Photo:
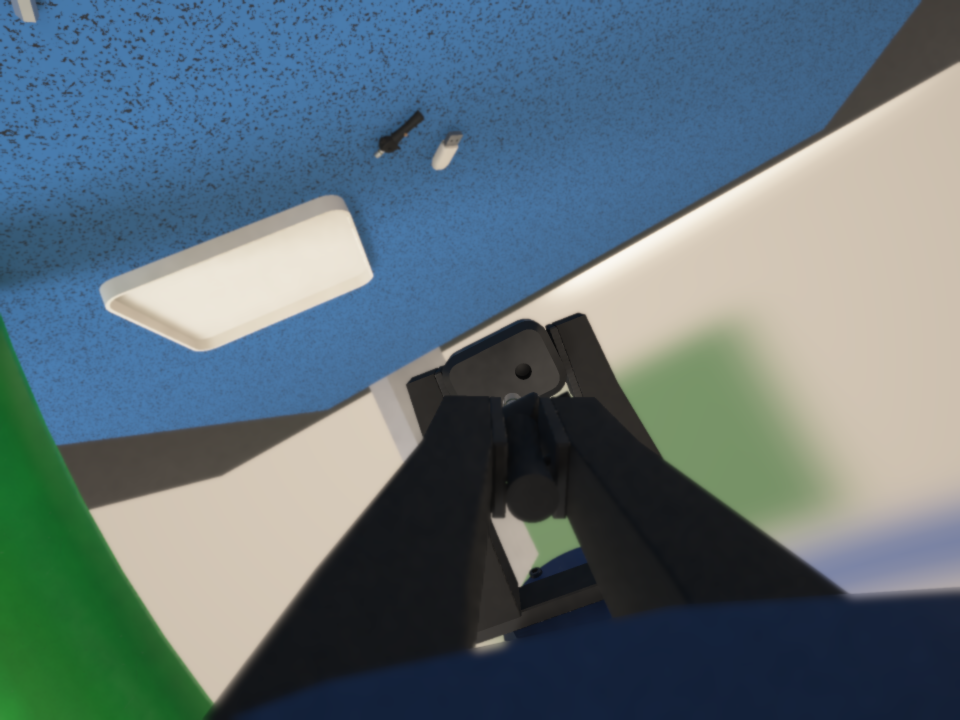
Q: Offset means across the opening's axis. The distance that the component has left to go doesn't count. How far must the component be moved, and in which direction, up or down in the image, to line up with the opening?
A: 3.1 mm up
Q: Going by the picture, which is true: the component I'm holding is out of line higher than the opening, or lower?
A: lower
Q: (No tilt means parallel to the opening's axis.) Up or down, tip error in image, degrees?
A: Up 6°
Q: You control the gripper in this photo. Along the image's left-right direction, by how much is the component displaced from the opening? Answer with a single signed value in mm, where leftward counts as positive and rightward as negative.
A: +4.2 mm
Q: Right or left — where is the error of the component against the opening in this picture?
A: Left
